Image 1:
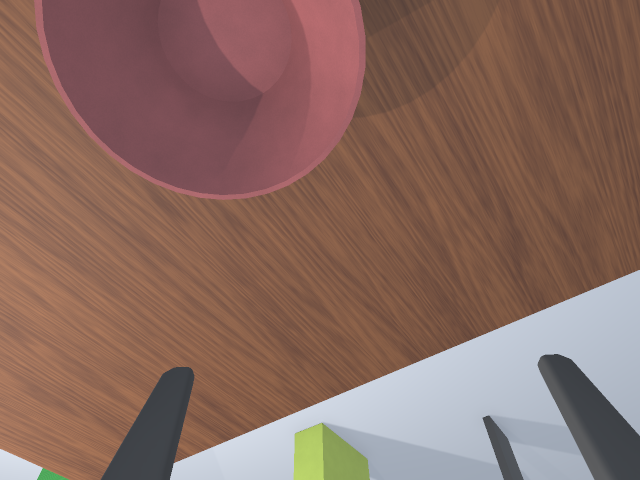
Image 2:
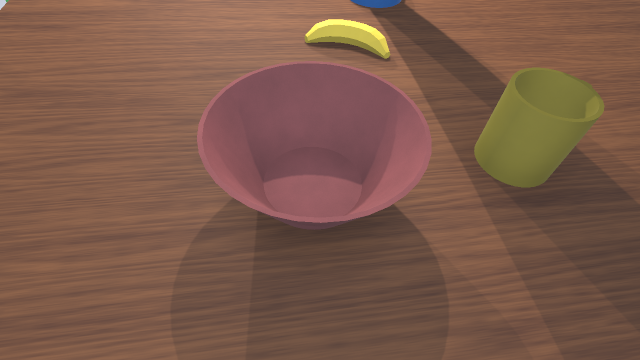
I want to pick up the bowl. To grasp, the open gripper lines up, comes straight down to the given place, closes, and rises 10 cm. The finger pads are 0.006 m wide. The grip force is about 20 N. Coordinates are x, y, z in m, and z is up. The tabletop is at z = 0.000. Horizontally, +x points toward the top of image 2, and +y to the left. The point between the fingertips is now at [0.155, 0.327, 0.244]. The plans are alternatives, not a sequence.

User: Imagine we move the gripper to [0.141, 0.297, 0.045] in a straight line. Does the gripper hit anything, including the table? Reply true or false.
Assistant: false

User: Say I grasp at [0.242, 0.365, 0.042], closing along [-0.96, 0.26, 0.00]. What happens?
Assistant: The fingers miss it, and close on air.
